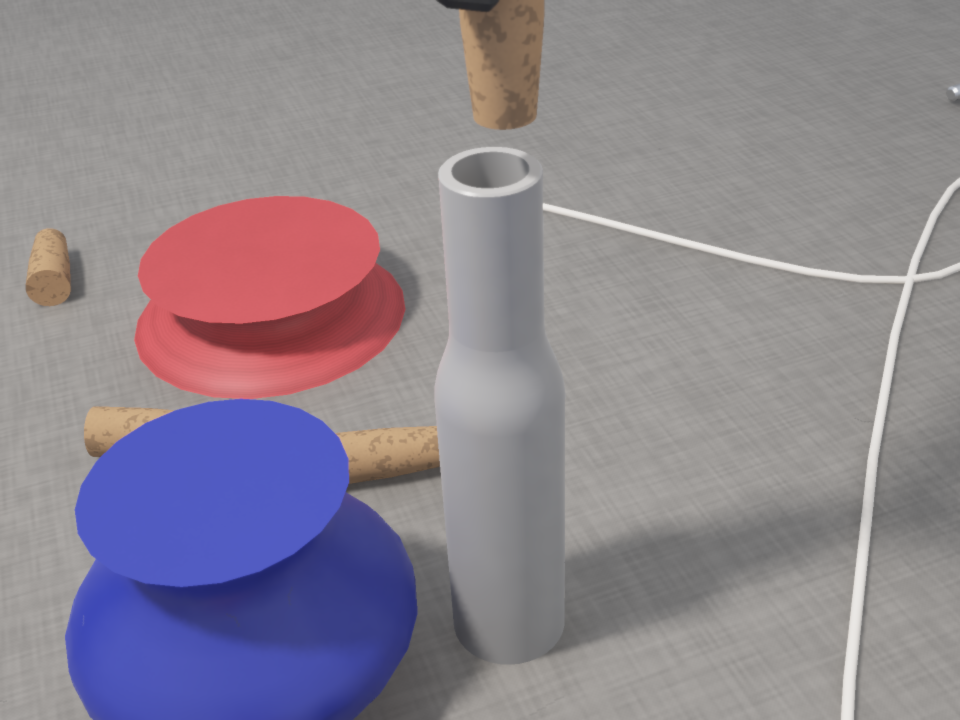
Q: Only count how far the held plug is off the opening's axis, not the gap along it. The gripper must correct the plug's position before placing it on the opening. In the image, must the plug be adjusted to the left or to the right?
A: To the left

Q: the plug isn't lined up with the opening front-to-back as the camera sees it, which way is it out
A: forward, toward the camera

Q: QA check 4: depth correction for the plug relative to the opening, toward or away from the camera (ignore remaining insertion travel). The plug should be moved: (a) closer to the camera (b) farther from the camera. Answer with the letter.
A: b

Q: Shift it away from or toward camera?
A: Away
